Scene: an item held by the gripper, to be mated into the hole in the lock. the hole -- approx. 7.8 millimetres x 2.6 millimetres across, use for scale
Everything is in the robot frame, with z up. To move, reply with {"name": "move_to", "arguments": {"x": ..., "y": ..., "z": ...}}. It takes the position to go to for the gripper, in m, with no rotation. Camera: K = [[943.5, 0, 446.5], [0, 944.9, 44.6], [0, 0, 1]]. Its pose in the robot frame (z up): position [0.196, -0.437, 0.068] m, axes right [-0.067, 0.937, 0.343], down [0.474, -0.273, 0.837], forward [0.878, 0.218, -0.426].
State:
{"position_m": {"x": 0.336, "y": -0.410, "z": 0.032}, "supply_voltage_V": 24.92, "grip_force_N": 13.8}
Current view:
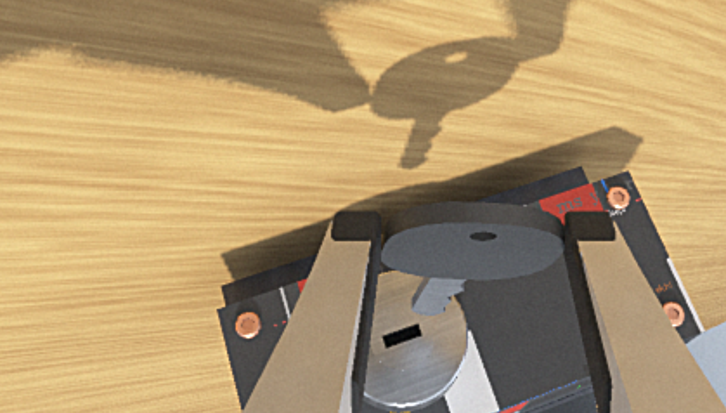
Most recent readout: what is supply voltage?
24.92 V
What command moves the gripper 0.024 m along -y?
{"name": "move_to", "arguments": {"x": 0.336, "y": -0.434, "z": 0.032}}
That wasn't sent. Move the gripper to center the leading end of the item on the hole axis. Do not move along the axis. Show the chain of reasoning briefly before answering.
Now at {"x": 0.336, "y": -0.410, "z": 0.032}
Move by {"x": 0.000, "y": -0.005, "z": 0.000}
x: 0.336 + 0.000 = 0.336
y: -0.410 - 0.005 = -0.415
z: 0.032 + 0.000 = 0.032
Answer: {"name": "move_to", "arguments": {"x": 0.336, "y": -0.415, "z": 0.032}}
